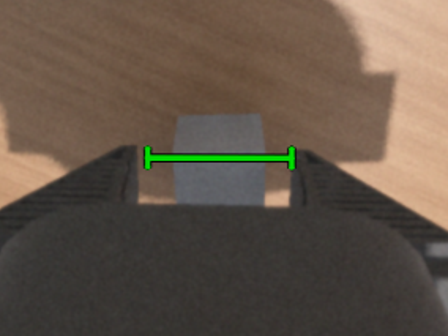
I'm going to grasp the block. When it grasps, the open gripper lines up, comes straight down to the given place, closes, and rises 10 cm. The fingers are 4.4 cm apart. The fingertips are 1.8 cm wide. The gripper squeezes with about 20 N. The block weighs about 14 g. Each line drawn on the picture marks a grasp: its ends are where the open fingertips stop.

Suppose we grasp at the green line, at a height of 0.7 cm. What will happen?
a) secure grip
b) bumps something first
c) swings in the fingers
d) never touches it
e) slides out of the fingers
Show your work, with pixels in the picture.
Open fingertips: [147, 157] and [291, 158]
Way in: clear.
The fingers overlap it by 1.7 cm from their tips.
Width at the pads: 2.5 cm
Once gripped, the pads press on it head-on.
Weight: about 14 g
Center of mass: [220, 170], 0.2 cm horizontally from the middle of where it's gripped
The pads can hold that.
Answer: a
